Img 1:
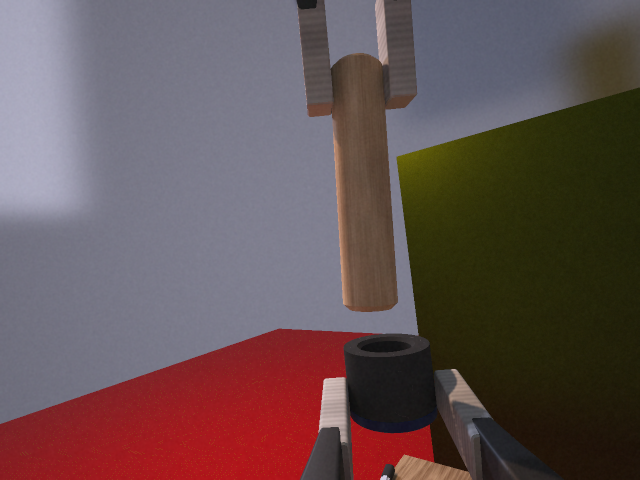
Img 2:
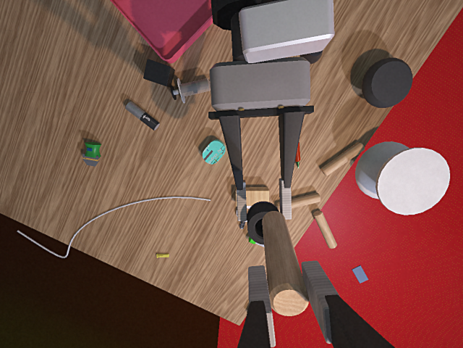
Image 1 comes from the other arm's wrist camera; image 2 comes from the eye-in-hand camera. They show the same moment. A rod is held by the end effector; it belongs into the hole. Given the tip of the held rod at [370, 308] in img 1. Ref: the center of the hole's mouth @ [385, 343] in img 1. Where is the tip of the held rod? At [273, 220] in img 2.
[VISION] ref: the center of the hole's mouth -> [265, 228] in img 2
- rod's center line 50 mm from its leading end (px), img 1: [361, 166]
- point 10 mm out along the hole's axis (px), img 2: [266, 234]
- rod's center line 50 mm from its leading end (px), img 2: [280, 256]
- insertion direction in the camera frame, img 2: [0.04, -0.26, 0.97]
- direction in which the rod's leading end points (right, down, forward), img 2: [0.08, -0.26, 0.96]
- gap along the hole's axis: 16.8 mm
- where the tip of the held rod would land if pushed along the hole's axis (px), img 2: [271, 212]
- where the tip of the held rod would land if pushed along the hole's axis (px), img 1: [375, 357]
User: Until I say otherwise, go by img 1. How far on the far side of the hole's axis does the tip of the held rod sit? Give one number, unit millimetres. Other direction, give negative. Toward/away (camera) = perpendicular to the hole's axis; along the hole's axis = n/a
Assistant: -16.0
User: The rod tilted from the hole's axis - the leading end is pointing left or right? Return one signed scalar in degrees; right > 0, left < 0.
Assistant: -2
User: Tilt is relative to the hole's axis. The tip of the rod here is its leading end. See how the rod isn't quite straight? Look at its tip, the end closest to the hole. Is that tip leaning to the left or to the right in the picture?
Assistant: Left
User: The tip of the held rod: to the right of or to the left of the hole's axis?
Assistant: left
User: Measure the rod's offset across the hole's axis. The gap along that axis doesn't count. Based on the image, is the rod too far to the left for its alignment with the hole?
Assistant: Yes
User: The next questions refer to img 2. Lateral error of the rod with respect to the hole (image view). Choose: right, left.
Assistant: Right
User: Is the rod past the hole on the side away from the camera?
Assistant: No
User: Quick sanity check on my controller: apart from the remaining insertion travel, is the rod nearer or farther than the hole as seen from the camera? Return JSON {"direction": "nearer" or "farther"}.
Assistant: {"direction": "nearer"}
